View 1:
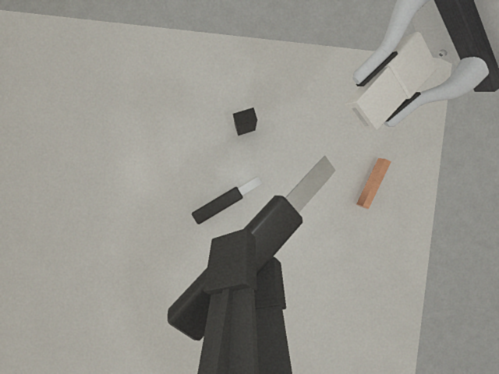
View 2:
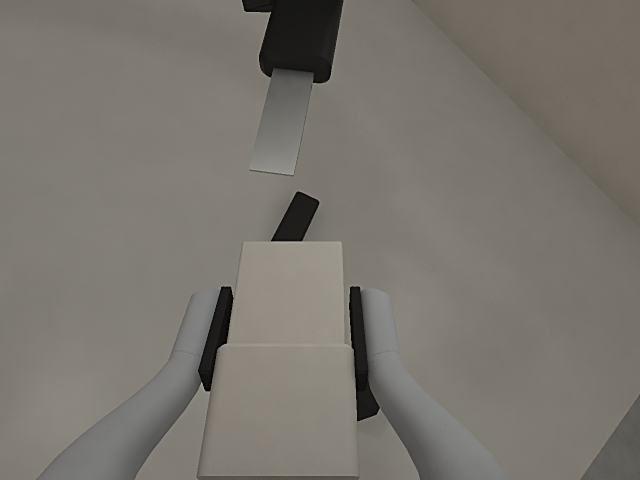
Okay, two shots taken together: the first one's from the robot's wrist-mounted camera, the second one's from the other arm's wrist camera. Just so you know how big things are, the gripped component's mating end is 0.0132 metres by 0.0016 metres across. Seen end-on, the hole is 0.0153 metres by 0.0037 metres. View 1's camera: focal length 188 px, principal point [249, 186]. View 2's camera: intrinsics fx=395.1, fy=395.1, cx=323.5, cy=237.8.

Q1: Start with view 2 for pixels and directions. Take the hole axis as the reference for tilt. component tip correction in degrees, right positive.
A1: 6
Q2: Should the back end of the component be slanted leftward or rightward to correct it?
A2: It should be slanted leftward.
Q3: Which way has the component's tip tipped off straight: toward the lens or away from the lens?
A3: Away from the lens, by 14°.
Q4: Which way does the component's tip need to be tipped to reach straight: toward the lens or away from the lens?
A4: Toward the lens, by 14°.
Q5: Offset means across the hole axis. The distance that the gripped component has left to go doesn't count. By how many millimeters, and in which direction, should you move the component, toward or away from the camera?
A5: 4 mm toward the camera
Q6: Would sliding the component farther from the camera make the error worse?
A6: Yes
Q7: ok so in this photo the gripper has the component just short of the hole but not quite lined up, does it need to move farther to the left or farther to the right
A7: farther to the right
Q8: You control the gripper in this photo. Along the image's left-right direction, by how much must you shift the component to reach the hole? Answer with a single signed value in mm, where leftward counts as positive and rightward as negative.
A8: -7 mm
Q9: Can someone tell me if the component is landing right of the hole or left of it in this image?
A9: It's landing left of it.
